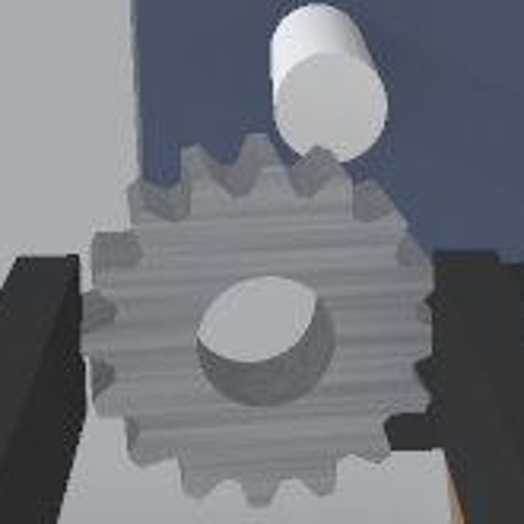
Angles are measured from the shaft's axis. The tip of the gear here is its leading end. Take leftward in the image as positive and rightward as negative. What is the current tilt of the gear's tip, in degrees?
7°

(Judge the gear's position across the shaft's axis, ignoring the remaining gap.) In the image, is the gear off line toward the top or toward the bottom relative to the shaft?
Toward the bottom

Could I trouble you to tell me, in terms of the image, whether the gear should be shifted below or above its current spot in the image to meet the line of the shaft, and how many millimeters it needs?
Above, 19.2 mm

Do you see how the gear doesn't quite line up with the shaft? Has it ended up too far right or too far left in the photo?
It's ended up too far left.
